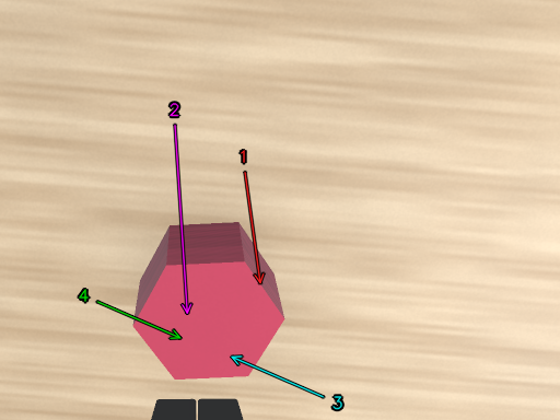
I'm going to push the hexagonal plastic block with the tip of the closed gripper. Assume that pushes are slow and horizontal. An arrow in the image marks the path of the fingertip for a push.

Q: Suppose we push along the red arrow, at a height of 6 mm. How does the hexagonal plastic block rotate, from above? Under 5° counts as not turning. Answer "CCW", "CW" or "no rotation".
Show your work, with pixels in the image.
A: The push goes from (244, 172) to (260, 282).
In the image, it goes mostly down.
The center of mass is at (207, 298). Projected to the push's height, it's at (207, 288).
The push's line passes right of the center of mass.
Pushing down, right of the center of mass, turns it clockwise.
Answer: CW
